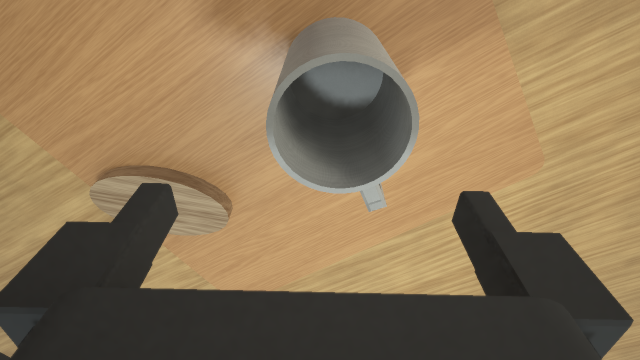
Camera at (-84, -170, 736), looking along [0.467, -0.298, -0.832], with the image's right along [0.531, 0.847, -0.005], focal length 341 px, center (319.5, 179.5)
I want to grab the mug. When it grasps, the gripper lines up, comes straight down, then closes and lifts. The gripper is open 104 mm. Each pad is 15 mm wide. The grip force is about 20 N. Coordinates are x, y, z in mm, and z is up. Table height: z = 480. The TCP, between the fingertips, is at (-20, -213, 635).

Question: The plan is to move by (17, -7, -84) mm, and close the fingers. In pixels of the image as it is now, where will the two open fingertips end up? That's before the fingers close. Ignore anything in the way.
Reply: (237, 139) and (409, 144)

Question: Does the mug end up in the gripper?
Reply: Yes.

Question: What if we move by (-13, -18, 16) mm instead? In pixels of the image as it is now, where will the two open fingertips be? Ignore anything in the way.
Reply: (88, 224) and (404, 231)

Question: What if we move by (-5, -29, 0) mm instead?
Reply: (110, 223) and (378, 229)

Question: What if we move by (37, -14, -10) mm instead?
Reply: (220, 255) and (448, 260)

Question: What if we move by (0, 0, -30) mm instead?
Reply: (199, 159) and (433, 165)

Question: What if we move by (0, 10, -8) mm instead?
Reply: (202, 176) and (475, 183)

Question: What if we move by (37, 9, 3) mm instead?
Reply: (256, 259) and (511, 264)

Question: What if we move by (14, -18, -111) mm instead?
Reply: (229, 126) and (383, 130)
